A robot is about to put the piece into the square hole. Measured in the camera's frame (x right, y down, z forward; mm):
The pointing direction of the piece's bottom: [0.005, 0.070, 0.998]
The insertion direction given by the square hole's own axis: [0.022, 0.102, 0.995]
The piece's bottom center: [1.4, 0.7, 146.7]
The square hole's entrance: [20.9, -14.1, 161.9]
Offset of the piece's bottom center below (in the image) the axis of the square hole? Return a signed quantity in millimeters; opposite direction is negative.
16
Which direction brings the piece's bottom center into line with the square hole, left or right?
right
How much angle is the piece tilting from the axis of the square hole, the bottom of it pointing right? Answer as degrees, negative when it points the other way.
-1.0
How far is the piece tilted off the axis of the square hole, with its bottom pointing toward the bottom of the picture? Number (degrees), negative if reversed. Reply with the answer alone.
-1.8
